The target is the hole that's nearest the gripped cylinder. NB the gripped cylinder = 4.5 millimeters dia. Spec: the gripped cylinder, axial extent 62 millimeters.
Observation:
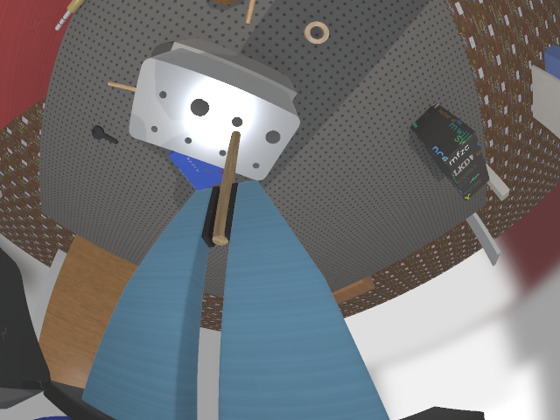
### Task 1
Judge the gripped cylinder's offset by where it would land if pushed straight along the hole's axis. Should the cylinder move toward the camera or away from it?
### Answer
toward
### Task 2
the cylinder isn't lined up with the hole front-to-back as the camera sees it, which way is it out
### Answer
back, away from the camera
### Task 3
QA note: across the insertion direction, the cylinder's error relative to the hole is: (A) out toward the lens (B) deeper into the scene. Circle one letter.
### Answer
B
